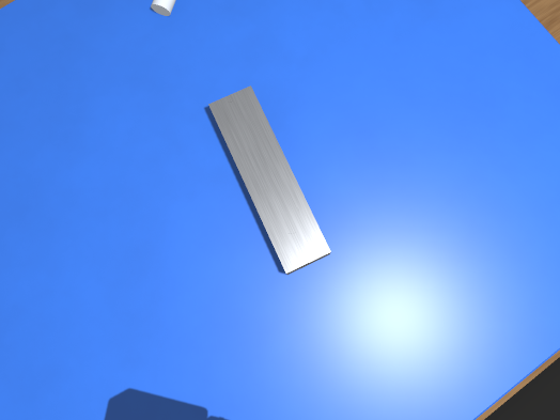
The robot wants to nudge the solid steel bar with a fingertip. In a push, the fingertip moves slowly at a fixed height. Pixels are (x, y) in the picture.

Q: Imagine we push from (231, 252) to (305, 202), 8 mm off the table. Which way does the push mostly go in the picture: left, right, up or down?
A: right

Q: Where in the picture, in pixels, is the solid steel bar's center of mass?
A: (269, 179)

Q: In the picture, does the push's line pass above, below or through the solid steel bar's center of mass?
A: Below it

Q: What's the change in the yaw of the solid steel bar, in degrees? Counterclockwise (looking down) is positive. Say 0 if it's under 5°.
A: 29
